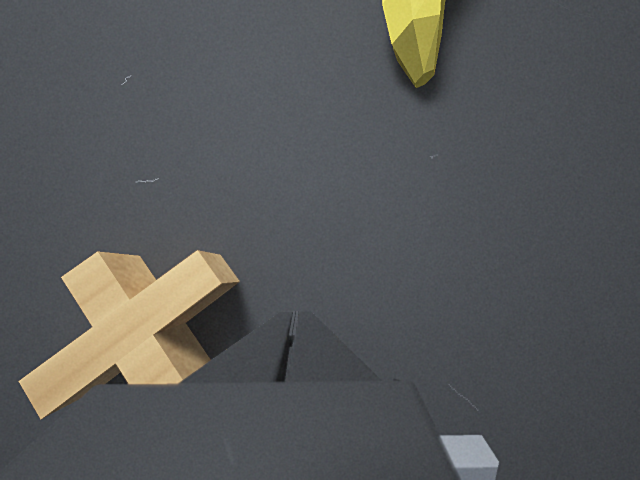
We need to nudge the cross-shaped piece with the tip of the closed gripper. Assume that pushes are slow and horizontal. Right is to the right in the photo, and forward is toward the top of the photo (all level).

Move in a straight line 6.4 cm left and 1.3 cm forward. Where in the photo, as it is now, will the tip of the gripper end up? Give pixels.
[156, 286]

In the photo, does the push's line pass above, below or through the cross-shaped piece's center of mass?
Above it

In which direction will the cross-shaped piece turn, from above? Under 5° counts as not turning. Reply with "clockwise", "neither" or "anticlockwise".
anticlockwise

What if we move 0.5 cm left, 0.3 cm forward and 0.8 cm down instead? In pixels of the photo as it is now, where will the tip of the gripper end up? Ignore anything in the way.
[287, 307]
